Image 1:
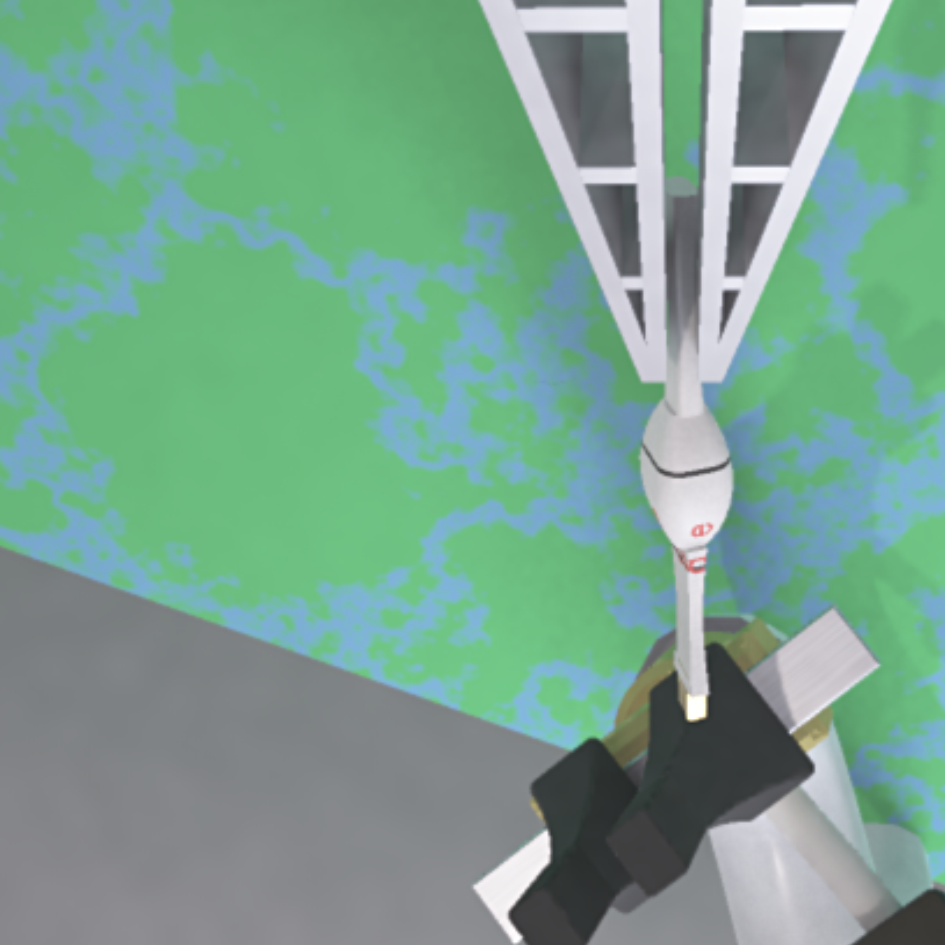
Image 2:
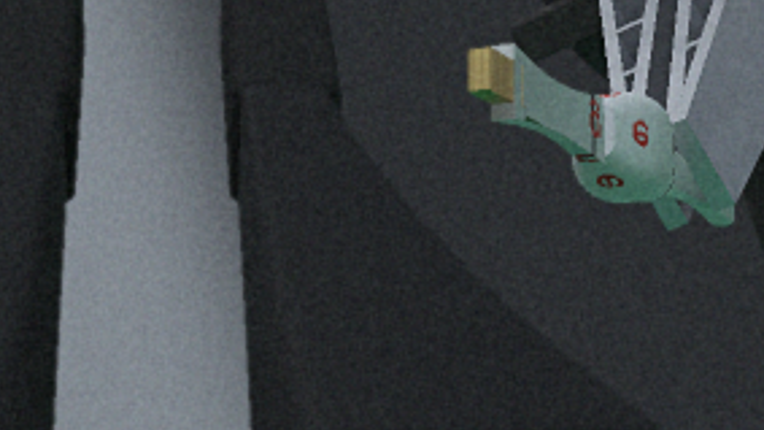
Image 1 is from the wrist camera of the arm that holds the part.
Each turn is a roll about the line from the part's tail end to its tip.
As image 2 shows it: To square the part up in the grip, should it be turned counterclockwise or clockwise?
Counterclockwise
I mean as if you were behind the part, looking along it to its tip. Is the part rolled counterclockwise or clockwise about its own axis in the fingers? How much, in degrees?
19 degrees counterclockwise
